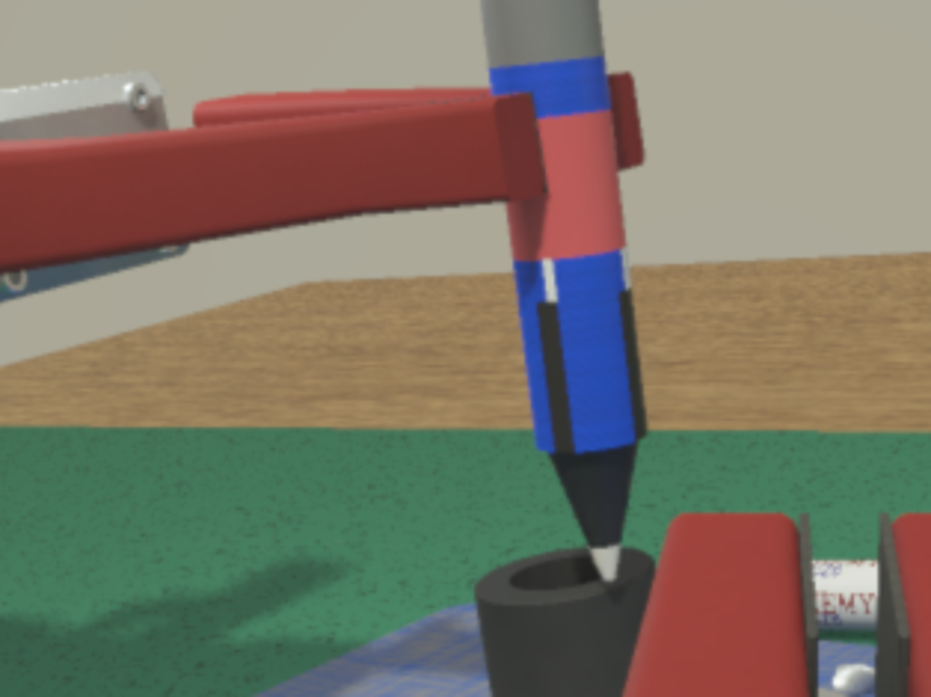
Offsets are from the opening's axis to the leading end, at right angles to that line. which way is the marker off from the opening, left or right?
right
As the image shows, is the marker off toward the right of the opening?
Yes
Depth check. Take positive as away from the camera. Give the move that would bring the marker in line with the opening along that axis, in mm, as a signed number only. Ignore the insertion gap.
+15
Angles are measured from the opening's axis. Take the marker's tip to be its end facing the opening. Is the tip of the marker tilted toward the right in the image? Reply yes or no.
no
